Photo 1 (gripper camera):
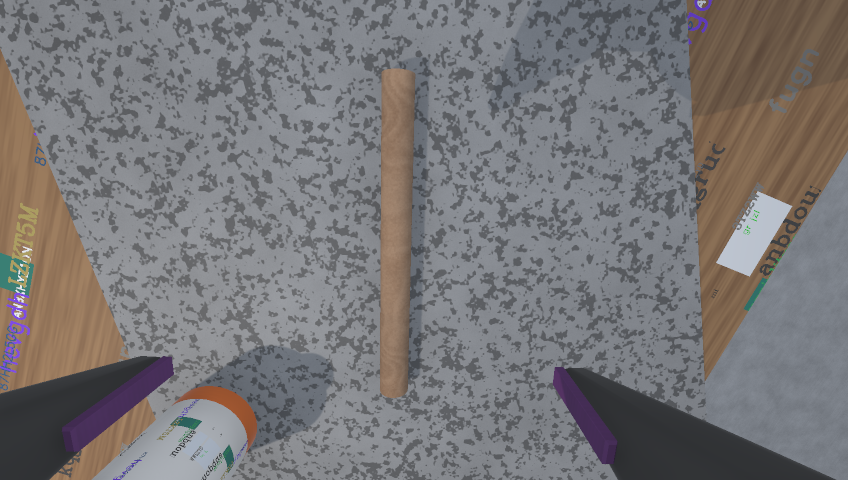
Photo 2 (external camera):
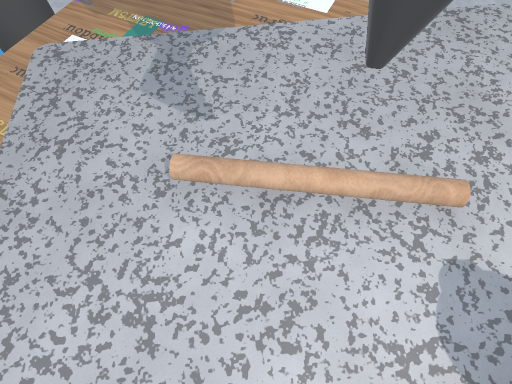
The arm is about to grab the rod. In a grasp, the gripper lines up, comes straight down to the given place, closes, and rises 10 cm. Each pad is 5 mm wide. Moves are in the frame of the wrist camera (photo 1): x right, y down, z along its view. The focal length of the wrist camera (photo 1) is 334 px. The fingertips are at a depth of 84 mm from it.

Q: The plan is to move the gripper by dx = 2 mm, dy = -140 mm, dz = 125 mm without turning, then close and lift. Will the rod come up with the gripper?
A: No

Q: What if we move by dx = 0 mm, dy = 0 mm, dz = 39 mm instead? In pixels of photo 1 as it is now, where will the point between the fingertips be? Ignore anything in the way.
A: (383, 329)

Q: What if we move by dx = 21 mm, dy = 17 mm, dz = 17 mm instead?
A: (444, 402)

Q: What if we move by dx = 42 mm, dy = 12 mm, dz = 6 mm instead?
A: (522, 406)

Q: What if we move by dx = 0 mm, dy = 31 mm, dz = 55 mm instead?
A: (388, 392)

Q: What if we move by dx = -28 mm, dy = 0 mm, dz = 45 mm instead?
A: (313, 324)

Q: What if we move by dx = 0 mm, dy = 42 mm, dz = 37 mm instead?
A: (383, 446)

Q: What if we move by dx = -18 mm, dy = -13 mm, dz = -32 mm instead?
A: (213, 368)

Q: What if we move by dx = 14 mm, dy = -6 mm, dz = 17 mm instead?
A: (419, 326)
